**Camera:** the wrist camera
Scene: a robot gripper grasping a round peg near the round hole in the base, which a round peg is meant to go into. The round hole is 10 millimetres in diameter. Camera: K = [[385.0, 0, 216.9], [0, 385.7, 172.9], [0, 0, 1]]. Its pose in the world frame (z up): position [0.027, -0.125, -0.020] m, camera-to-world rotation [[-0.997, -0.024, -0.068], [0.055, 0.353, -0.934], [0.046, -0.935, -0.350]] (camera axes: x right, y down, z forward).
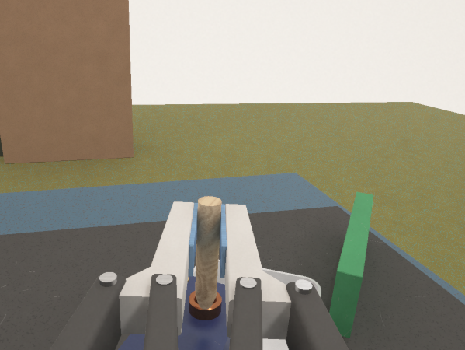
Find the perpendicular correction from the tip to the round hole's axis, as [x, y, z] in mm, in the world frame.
[-0.4, -10.0, 0.0]
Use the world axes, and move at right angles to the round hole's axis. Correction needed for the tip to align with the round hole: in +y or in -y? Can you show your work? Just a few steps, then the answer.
Move right ≈ -0.1 mm, along [-1.00, 0.05, 0.00]
Move away from the camera ≈ 10.0 mm, along [-0.05, -1.00, 0.00]
y: -0.1 × 0.05 + 10.0 × -1.0 = -10.0 mm
Final answer: -y
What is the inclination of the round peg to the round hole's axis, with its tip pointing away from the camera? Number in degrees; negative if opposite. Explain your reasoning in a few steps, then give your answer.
Tip at (205, 304)
30 mm back along its center line: (207, 244)
If it were straight, that would be at (207, 244)
The difference has a component of 0.0 px towards the camera
At about 1.29 px/mm, that's 0.0 / 1.29 = 0.0 mm
Its top leans asin(0.0 / 30) = 0° that way
Final answer: 0
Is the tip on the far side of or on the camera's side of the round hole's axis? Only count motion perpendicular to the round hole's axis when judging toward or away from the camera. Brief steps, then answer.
Tip at (205, 304), round hole at (205, 298)
Gap along the axis ≈ 4.3 mm
Pushed straight in, it lands at (204, 313)
Its miss has a component of 15.0 px towards the camera
Scale that way ≈ 1.5 px/mm
Offset = 15.0 / 1.5 = 10.0 mm
Final answer: camera's side
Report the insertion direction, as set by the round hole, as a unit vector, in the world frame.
[0.00, 0.00, -1.00]
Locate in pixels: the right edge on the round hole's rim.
(216, 298)
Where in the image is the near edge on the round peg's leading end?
(205, 309)
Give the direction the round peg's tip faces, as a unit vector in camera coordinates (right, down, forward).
[-0.05, 0.94, 0.35]
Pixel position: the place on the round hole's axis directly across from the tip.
(205, 290)
